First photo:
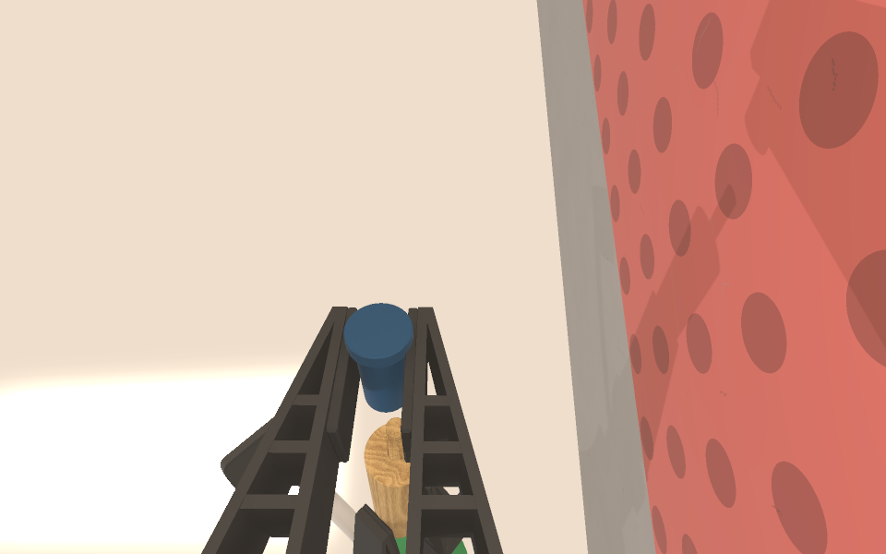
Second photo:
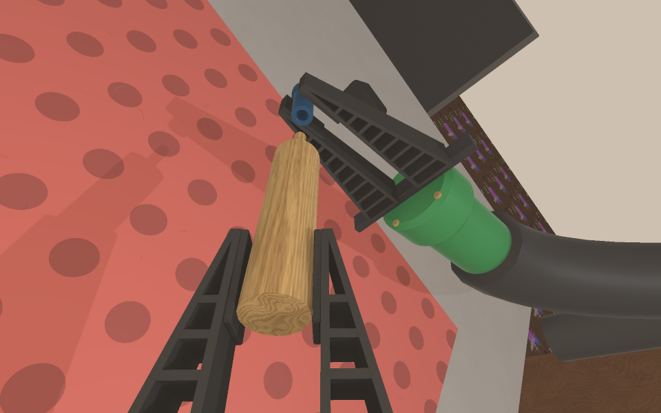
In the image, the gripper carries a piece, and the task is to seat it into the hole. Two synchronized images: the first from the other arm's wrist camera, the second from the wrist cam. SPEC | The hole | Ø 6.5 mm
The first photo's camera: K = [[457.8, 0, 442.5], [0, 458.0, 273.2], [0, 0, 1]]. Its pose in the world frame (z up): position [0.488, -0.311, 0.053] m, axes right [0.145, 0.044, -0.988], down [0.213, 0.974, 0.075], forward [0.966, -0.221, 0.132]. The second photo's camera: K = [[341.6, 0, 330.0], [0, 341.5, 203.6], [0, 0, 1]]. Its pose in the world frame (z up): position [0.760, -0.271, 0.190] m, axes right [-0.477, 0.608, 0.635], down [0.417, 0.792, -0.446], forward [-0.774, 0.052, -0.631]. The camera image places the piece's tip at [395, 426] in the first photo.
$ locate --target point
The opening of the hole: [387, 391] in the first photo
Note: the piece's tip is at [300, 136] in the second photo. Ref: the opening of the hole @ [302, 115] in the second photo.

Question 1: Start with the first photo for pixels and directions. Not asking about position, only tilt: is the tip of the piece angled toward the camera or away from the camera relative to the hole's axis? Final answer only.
toward

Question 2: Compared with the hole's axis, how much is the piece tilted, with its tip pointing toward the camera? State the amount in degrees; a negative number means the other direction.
+4

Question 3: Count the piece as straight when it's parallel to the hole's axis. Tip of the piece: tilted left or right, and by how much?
Right by 3°

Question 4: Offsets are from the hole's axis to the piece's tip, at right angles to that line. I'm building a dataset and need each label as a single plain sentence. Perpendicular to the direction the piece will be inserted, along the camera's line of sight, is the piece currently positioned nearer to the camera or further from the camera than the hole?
It is positioned nearer to the camera.

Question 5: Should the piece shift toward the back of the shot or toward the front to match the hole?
Toward the back

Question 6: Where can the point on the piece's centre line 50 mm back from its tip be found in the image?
[397, 479]

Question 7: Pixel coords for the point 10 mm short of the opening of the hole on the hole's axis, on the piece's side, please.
[390, 409]

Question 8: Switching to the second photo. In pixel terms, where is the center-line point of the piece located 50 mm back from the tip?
[291, 197]

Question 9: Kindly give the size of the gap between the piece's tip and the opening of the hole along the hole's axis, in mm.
18.7 mm

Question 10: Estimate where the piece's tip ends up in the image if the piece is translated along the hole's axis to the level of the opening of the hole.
[302, 118]

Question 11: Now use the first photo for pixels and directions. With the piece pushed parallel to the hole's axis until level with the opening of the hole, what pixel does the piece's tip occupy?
[391, 394]

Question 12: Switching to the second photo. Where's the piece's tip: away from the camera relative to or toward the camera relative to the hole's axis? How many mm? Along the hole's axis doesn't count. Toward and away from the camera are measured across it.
away, 1.3 mm

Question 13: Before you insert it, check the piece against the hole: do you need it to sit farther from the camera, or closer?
Closer
